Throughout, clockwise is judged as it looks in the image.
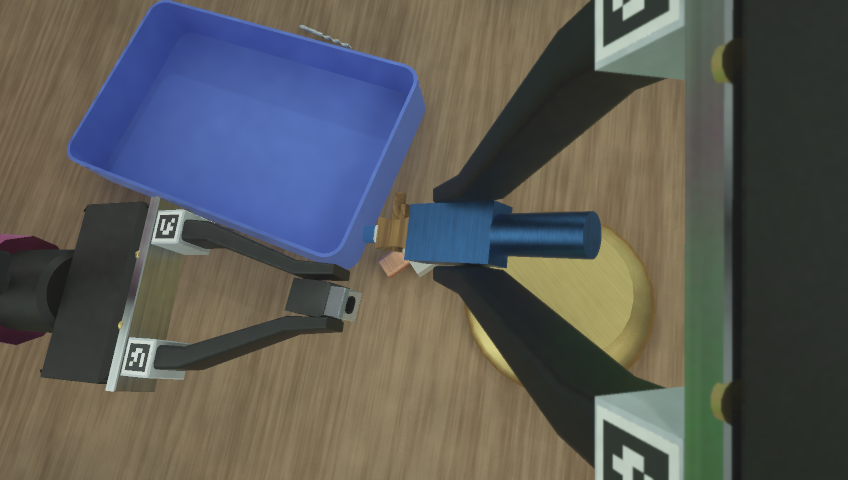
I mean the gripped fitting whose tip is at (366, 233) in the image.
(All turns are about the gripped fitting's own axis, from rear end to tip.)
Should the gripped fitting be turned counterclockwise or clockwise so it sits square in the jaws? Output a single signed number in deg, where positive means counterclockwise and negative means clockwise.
+10
